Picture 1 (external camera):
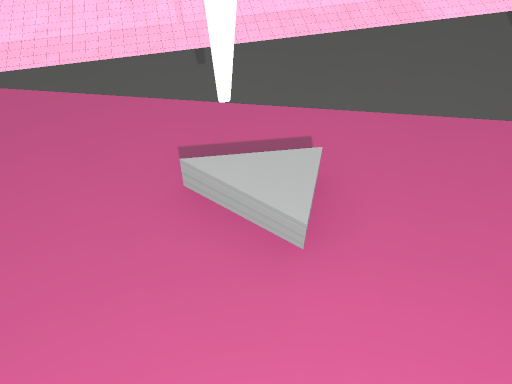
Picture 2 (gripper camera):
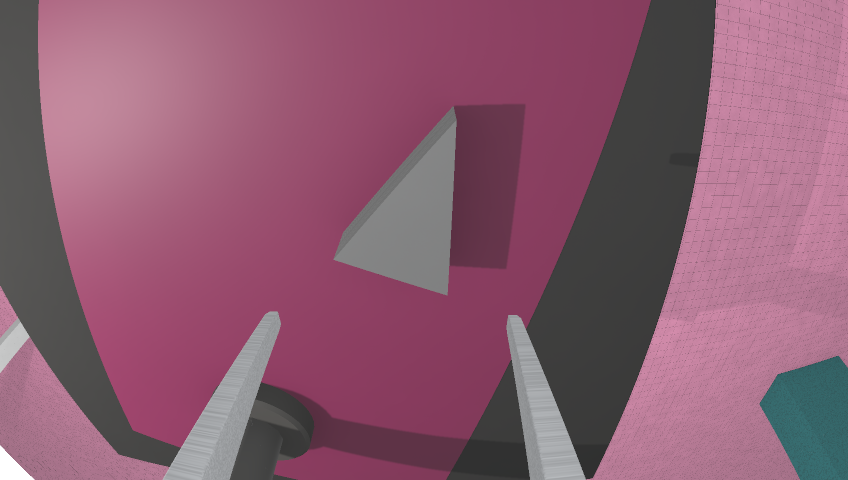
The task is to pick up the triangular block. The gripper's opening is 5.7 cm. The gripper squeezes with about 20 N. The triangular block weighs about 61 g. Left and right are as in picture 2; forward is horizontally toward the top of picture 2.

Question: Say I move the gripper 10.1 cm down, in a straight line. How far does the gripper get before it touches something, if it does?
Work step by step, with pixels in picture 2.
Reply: Path of the gripper's tip: (390, 321) to (409, 170)
Height above the table: 12.0 cm to 1.9 cm
Nothing is in the way.
Answer: All the way

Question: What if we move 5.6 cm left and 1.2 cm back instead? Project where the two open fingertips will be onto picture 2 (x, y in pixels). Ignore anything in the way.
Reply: (129, 334) and (291, 351)

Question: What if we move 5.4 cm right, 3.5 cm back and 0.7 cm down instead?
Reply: (481, 390) and (646, 379)

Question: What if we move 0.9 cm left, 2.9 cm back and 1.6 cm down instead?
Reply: (284, 352) and (460, 357)

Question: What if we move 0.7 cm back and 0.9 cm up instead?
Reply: (276, 362) and (508, 367)
